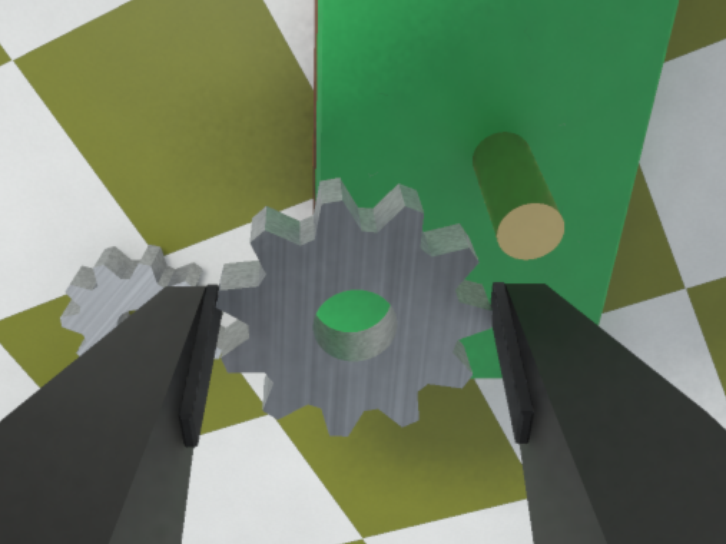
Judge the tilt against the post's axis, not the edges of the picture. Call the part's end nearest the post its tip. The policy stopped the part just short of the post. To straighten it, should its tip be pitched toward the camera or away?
Its tip should be pitched toward the camera.
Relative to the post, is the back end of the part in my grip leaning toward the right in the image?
Yes
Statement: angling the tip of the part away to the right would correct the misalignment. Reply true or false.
true
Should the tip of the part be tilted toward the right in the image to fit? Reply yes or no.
yes
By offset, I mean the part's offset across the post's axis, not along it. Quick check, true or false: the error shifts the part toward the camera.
True
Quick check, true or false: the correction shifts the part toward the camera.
False
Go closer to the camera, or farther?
Farther.
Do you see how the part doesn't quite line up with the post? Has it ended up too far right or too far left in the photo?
It's ended up too far left.
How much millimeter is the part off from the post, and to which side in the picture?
28.6 mm to the left
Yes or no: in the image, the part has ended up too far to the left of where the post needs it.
Yes
